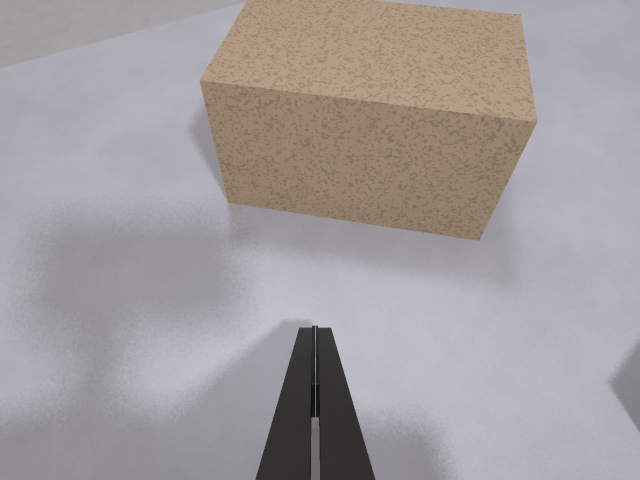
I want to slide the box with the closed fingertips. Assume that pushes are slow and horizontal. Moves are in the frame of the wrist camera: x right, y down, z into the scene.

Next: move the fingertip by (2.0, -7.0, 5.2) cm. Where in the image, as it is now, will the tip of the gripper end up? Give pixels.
(362, 152)

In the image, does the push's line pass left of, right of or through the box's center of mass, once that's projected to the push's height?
Through it

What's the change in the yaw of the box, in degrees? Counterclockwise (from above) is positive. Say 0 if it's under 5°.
0

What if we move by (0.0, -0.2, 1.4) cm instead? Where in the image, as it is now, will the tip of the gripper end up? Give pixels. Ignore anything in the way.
(315, 325)

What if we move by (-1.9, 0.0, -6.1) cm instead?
(210, 411)

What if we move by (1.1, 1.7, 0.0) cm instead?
(349, 391)
